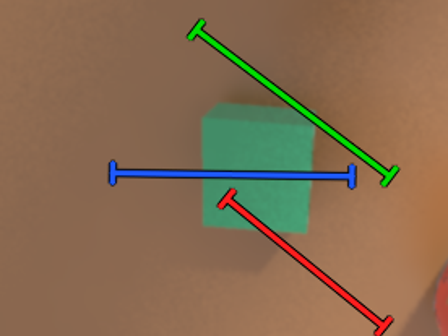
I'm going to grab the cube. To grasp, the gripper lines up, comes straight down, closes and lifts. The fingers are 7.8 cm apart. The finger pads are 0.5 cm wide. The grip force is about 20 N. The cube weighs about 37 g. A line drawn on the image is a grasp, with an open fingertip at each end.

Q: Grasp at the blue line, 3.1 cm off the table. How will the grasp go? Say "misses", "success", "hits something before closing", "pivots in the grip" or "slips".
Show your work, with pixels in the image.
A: Open fingertips: (112, 172) and (352, 176)
Way in: clear.
The fingers overlap it by 0.4 cm from their tips.
Width at the pads: 3.4 cm
Once gripped, the pads press on it head-on.
Weight: about 37 g
Center of mass: (261, 166), 0.0 cm horizontally from the middle of where it's gripped
The pads can hold that.
Answer: success
